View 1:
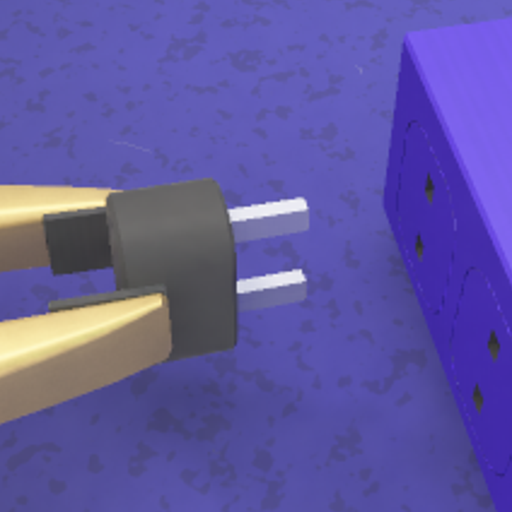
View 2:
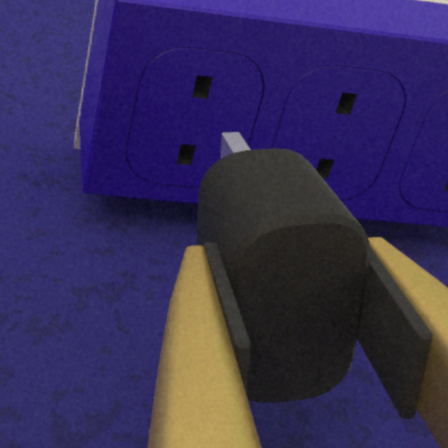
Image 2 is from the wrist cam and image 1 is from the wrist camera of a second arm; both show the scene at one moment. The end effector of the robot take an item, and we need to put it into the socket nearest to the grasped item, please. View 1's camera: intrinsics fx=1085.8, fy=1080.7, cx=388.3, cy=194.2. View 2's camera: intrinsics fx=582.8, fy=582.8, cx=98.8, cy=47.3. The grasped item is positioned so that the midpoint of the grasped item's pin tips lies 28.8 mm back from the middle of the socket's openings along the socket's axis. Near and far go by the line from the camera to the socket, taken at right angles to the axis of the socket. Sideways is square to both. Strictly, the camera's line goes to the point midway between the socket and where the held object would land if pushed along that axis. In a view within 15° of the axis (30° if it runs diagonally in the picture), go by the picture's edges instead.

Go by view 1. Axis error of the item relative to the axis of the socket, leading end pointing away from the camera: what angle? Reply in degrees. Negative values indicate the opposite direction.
3

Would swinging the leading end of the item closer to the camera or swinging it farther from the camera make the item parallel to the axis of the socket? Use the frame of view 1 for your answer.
Closer

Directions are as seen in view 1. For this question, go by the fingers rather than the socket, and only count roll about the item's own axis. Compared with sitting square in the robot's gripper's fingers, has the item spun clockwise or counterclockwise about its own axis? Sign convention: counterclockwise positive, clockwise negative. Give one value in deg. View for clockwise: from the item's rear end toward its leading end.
0

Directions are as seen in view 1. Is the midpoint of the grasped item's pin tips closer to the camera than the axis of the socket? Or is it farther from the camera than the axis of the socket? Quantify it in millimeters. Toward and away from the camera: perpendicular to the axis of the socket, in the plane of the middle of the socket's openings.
0.7 mm closer

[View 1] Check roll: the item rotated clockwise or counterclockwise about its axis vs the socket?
Counterclockwise

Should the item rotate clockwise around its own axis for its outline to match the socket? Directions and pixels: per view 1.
Yes

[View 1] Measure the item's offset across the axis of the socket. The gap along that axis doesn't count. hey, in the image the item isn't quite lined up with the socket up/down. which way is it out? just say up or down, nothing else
down

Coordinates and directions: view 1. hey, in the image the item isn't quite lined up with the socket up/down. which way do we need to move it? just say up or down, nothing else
up
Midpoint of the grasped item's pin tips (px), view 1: (306, 250)
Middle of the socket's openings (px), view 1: (424, 219)
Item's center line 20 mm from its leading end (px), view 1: (218, 265)
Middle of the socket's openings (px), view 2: (194, 121)
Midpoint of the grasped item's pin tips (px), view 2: (226, 184)
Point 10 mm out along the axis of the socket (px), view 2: (201, 140)
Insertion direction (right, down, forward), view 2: [-0.06, -0.37, 0.93]
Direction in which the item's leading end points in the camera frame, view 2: [-0.08, -0.33, 0.94]
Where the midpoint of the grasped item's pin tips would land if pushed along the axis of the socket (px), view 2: (200, 124)
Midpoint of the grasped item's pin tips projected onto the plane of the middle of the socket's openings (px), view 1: (426, 227)

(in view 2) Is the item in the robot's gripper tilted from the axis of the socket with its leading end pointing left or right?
Left
